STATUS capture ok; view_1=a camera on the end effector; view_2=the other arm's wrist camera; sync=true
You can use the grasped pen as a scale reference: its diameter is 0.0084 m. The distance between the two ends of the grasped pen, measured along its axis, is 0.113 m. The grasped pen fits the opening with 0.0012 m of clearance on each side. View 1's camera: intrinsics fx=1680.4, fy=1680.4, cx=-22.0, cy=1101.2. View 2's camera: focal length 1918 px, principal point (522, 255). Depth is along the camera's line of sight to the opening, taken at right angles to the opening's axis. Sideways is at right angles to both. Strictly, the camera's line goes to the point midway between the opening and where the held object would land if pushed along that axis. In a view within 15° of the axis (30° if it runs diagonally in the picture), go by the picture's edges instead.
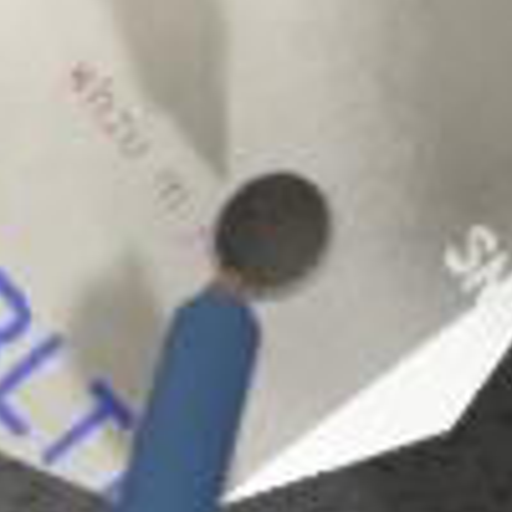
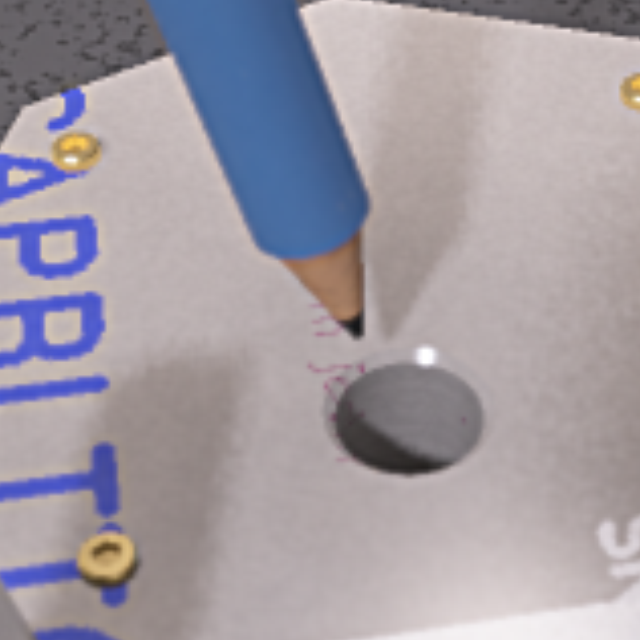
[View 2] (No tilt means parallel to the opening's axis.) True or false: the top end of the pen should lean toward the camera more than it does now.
True
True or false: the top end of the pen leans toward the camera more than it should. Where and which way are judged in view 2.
False
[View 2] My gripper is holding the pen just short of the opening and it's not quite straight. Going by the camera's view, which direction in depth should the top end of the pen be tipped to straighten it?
Toward the camera
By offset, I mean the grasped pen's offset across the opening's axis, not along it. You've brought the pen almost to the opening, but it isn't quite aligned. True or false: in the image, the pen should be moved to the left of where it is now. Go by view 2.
False
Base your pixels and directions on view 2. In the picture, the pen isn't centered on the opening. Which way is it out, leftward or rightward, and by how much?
Leftward, 4 mm
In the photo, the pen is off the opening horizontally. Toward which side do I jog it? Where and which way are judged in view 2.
The right side
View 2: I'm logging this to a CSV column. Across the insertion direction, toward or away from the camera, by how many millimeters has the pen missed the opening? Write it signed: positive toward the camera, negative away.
-2
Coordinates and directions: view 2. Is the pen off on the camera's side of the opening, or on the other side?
the other side
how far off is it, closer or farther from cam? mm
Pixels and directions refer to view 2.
farther, 2 mm
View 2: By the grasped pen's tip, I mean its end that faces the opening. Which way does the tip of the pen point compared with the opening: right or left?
Right
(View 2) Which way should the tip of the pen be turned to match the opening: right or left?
Left
